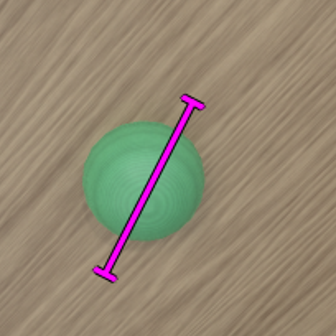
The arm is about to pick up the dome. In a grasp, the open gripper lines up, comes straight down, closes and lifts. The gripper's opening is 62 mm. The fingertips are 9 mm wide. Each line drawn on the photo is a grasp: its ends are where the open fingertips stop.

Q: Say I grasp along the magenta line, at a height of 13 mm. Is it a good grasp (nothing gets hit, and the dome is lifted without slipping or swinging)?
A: No.
